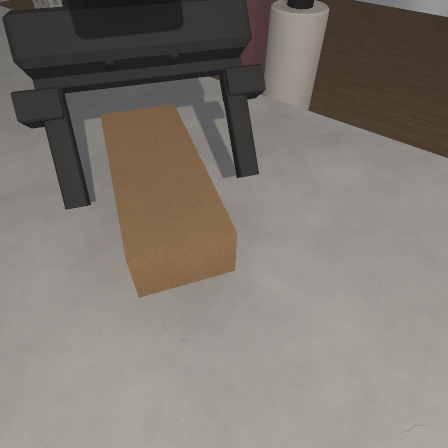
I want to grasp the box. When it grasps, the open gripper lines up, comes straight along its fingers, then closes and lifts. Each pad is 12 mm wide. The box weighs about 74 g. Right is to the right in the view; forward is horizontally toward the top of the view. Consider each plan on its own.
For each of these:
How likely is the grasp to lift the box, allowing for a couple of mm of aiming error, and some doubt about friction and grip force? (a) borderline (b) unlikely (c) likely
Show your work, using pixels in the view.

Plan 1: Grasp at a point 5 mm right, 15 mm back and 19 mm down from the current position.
Open fingertips: [99, 246] and [244, 216]
Their height above the table: 12 mm
Way in: clear.
The fingers overlap it by 35 mm from their tips.
Width at the pads: 58 mm
Once gripped, the pads press on it head-on.
Weight: about 74 g
Center of mass: [159, 183]
The pads can hold that.
Answer: c

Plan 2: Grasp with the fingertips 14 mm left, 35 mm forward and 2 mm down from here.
Open fingertips: [84, 169] and [217, 148]
Their height above the table: 29 mm
Way in: clear.
The fingers overlap it by 13 mm from their tips.
Width at the pads: 58 mm
Once gripped, the pads press on it head-on.
Weight: about 74 g
Center of mass: [159, 183]
The pads can hold that.
Answer: c

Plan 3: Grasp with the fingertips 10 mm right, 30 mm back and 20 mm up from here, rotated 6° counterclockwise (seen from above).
Open fingertips: [83, 225] and [257, 178]
Their height above the table: 51 mm
Way in: clear.
Between the pads: nothing. They close 16 mm short of it.
Answer: b

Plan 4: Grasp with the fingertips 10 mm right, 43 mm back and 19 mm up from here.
Open fingertips: [74, 240] and [262, 202]
Their height above the table: 50 mm
Way in: clear.
Between the pads: nothing. They close 15 mm short of it.
Answer: b

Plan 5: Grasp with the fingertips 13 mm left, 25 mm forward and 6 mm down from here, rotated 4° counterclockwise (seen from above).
Open fingertips: [84, 187] and [217, 159]
Their height above the table: 25 mm
Way in: clear.
The fingers overlap it by 18 mm from their tips.
Width at the pads: 57 mm
Once gripped, the pads press on it head-on.
Weight: about 74 g
Center of mass: [159, 183]
The pads can hold that.
Answer: c

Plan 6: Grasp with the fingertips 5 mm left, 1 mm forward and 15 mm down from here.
Open fingertips: [89, 221] and [230, 194]
Their height above the table: 16 mm
Way in: clear.
The fingers overlap it by 30 mm from their tips.
Width at the pads: 57 mm
Once gripped, the pads press on it head-on.
Weight: about 74 g
Center of mass: [159, 183]
The pads can hold that.
Answer: c

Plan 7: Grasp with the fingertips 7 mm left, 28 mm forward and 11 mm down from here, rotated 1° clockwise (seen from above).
Open fingertips: [96, 187] and [227, 165]
Their height above the table: 20 mm
Way in: clear.
The fingers overlap it by 24 mm from their tips.
Width at the pads: 57 mm
Once gripped, the pads press on it head-on.
Weight: about 74 g
Center of mass: [159, 183]
The pads can hold that.
Answer: c

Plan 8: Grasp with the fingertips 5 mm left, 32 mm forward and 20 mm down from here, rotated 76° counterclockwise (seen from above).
Open fingertips: [173, 146] and [164, 230]
Their height above the table: 11 mm
Way in: a finger hits the box at [135, 112].
Answer: b
